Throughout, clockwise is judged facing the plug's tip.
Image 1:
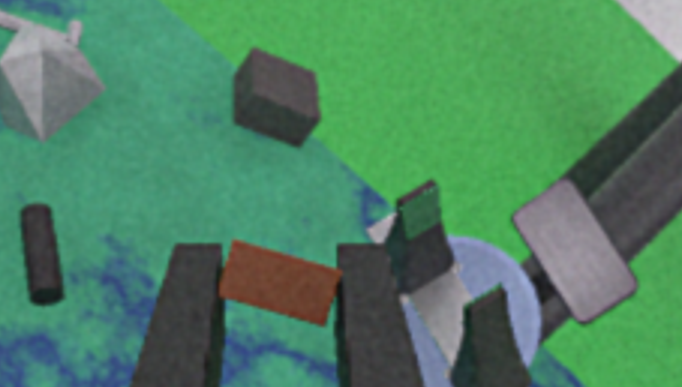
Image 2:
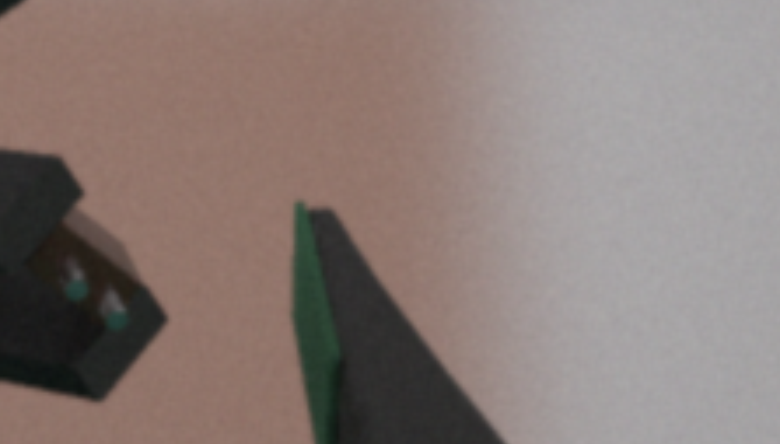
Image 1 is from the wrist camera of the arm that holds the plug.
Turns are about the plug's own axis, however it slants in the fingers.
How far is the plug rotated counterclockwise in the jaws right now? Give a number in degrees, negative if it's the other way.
16
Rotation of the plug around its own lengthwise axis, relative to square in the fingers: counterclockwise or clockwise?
counterclockwise
